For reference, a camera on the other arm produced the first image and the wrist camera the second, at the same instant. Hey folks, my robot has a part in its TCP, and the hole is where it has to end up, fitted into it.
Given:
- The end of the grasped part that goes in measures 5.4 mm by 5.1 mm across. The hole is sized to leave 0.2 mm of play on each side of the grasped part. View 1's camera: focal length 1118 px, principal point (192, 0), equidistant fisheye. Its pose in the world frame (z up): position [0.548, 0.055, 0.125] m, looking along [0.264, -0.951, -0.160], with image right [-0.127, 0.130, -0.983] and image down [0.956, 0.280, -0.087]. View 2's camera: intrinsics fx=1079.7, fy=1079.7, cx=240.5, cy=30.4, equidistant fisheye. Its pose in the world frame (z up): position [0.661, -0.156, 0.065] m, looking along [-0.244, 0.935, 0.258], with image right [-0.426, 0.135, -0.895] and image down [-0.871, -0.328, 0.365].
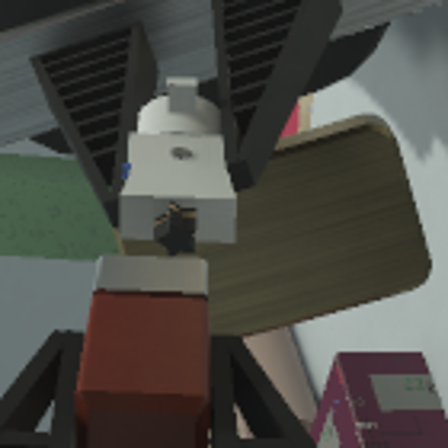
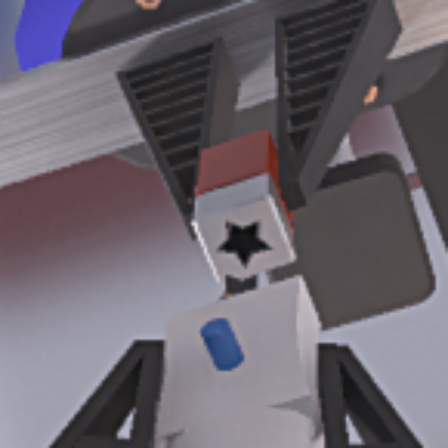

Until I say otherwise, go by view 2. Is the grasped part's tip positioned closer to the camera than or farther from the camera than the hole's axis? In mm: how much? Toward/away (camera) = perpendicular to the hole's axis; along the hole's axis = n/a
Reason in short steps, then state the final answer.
Tip at (242, 292), hole at (244, 241)
Gap along the axis ≈ 23.8 mm
Pushed straight in, it lands at (244, 196)
Its miss has a component of 44.9 px closer to the camera
Scale that way ≈ 7.14 px/mm
Offset = 44.9 / 7.14 = 6.3 mm
Final answer: Closer, 6.3 mm
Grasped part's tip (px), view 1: (176, 241)
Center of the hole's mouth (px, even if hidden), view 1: (151, 299)
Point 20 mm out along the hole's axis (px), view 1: (158, 210)
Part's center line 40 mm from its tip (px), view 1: (181, 118)
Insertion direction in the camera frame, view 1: [0.00, 0.27, -0.96]
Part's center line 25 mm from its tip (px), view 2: (239, 438)
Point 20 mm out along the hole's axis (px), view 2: (242, 324)
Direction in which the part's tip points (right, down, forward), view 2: [0.01, -0.28, 0.96]
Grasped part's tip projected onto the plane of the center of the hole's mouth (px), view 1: (172, 350)
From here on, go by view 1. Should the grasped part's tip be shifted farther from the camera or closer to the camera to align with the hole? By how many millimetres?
Closer, 5.8 mm
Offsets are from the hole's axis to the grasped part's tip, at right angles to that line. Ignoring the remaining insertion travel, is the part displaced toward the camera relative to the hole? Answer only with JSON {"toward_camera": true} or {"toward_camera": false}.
{"toward_camera": false}
